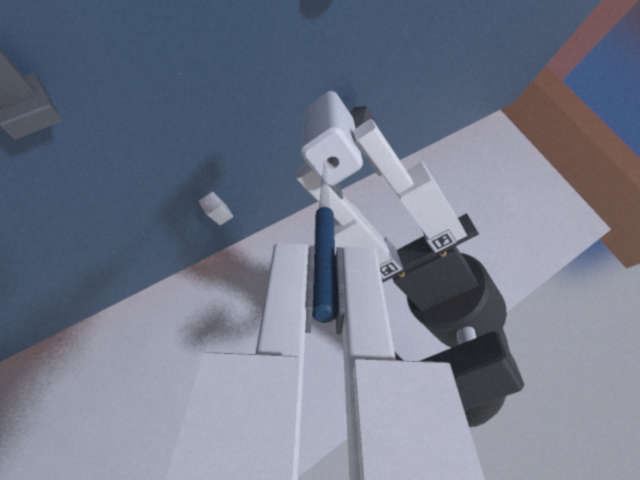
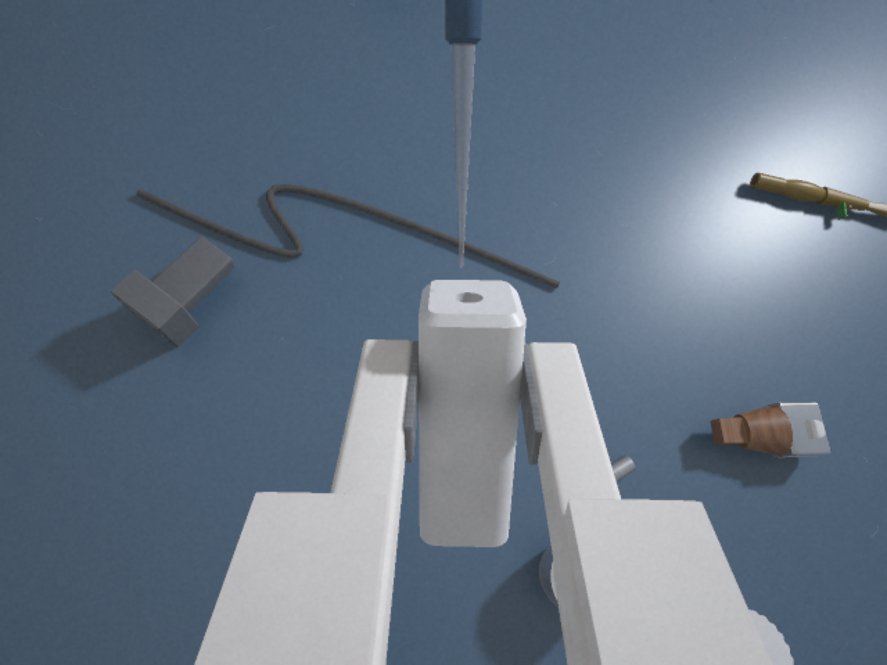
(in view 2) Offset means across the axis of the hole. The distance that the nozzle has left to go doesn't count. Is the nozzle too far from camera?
Yes
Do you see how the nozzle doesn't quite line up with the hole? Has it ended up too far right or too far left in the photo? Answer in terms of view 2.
It's ended up too far left.
